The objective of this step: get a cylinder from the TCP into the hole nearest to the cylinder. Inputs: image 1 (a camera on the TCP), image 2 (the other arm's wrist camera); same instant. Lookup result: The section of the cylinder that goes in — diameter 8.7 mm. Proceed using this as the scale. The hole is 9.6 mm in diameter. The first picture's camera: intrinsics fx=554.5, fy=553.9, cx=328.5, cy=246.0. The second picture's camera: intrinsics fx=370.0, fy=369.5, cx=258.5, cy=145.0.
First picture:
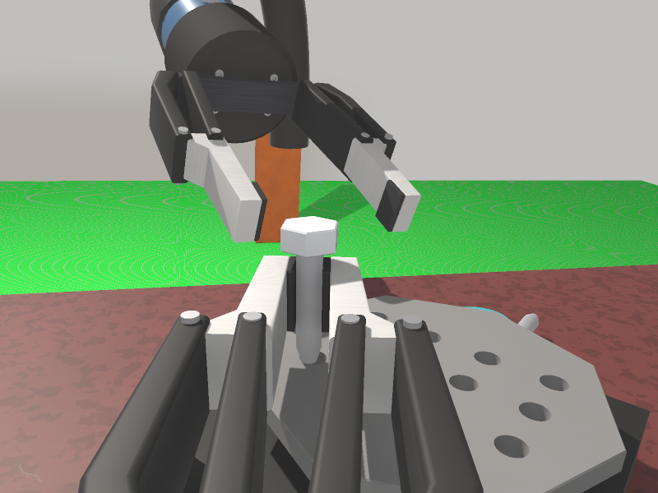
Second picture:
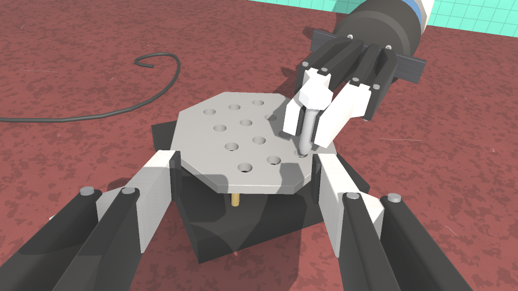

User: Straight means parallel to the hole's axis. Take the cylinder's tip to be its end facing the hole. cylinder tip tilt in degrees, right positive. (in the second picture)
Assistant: -2
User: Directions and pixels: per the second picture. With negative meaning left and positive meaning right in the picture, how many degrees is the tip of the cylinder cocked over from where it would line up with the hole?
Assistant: -2°
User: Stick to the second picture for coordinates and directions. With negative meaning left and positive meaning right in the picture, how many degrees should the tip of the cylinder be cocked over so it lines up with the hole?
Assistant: 2°
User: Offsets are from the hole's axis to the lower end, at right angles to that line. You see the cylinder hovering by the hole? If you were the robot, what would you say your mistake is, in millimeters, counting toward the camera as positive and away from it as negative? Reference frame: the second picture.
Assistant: -1.5 mm
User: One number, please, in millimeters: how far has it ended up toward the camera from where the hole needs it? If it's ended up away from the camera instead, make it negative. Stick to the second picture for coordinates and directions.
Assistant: -1.5 mm
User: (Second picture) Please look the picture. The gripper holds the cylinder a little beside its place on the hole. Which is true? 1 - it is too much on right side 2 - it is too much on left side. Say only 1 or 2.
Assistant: 1
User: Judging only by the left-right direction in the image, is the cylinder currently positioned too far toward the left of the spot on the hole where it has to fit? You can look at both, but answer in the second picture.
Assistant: No
